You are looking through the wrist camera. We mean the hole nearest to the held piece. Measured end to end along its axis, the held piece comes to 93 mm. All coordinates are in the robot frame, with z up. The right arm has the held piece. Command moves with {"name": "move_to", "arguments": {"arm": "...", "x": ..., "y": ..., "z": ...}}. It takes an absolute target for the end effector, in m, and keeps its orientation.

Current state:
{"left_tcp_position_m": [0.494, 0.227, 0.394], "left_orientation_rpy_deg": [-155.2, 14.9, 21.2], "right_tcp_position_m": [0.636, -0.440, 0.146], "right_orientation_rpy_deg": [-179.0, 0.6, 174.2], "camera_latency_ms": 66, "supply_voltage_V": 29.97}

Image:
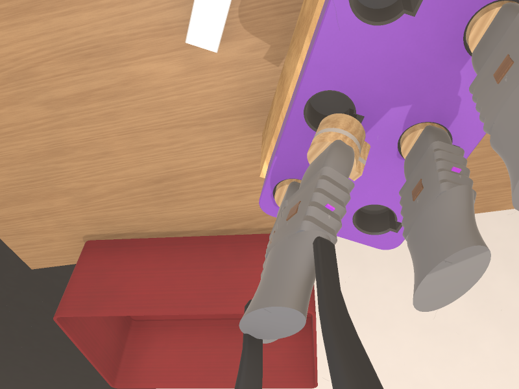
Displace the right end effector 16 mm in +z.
{"name": "move_to", "arguments": {"arm": "right", "x": 0.636, "y": -0.440, "z": 0.162}}
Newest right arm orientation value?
[-179.0, 0.6, 174.2]
